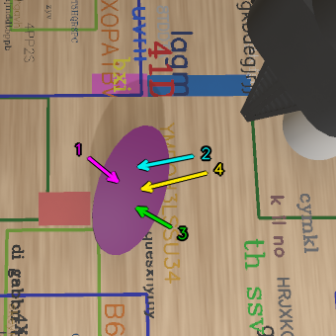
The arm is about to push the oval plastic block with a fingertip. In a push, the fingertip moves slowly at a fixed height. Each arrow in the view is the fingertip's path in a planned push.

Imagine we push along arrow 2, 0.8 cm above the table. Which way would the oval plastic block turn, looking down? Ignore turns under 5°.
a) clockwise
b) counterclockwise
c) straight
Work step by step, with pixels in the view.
The push goes from [192, 156] to [139, 166].
In the view, it goes mostly left.
The center of mass is at [129, 190].
The push's line passes above the center of mass.
Pushing left, above the center of mass, turns it counterclockwise.
Answer: b
